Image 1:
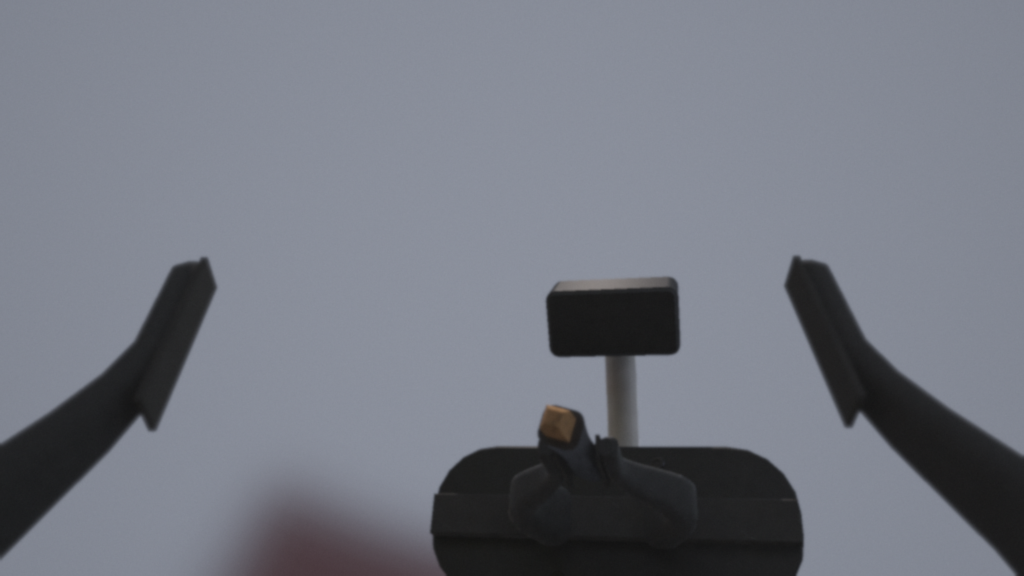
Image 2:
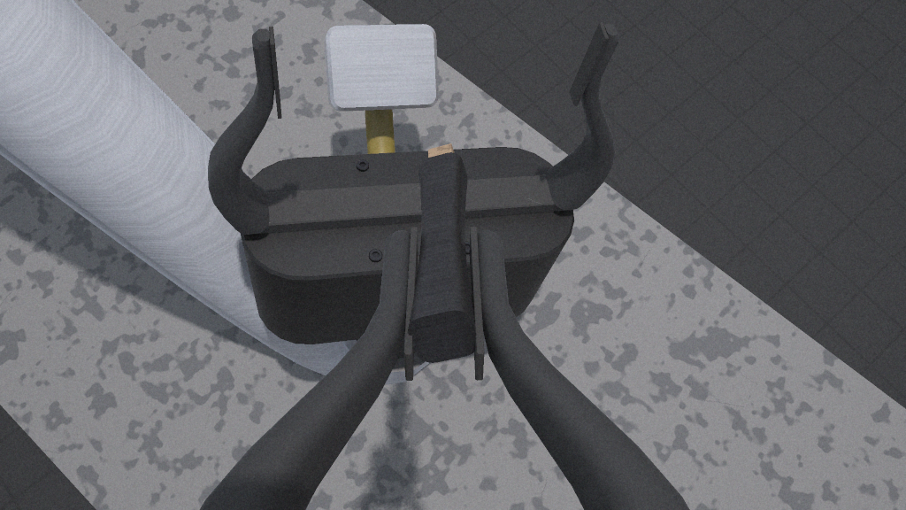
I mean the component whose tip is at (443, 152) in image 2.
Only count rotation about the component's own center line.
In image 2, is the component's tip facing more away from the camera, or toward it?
Away
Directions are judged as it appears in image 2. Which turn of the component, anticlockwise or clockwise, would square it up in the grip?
Clockwise
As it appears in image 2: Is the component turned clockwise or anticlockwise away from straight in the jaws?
Anticlockwise
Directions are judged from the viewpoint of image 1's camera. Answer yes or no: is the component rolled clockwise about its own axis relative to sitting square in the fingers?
Yes
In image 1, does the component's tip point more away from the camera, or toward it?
Toward
